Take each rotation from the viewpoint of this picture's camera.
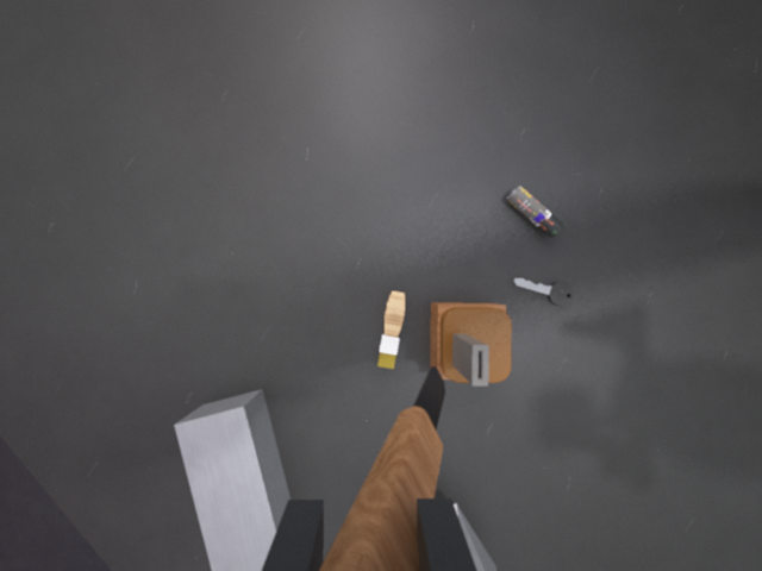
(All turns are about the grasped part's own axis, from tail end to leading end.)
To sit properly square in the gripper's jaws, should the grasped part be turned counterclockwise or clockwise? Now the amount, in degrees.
Clockwise, 30°

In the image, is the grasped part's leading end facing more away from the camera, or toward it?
Away

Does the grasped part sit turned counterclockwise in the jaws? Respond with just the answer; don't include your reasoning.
Yes
